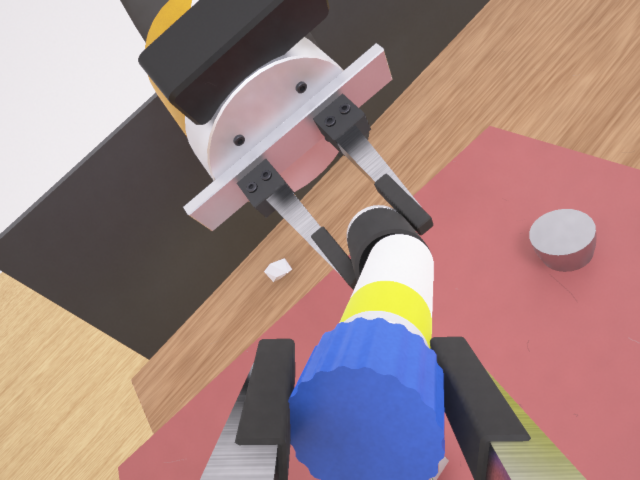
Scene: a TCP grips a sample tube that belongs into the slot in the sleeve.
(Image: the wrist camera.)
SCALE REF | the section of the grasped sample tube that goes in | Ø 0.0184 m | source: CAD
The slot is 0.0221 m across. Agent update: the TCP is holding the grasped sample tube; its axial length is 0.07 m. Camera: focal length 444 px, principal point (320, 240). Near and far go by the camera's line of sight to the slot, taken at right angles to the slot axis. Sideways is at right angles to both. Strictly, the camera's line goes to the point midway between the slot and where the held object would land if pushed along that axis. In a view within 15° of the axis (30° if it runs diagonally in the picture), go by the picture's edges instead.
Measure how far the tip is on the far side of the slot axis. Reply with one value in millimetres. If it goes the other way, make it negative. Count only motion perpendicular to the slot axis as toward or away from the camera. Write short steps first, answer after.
Tip at (400, 264), slot at (393, 266)
Gap along the axis ≈ 13.0 mm
Pushed straight in, it lands at (392, 250)
Its miss has a component of 14.7 px to the near side
Scale that way ≈ 2.98 px/mm
Offset = 14.7 / 2.98 = 4.9 mm
=> -4.9
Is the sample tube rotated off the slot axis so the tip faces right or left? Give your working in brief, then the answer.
Tip at (400, 264)
50 mm back along its center line: (378, 360)
If it were straight, that would be at (453, 356)
The difference has a component of 67.9 px left
At about 5.56 px/mm, that's 67.9 / 5.56 = 12.2 mm
Its back end leans asin(12.2 / 50) = 14° that way, so its tip points right
=> Right
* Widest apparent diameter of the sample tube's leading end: 59 px
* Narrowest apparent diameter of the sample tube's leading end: 53 px
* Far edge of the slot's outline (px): (408, 294)
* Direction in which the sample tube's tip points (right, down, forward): [0.25, -0.30, 0.92]
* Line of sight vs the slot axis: 22°
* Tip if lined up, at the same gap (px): (401, 281)
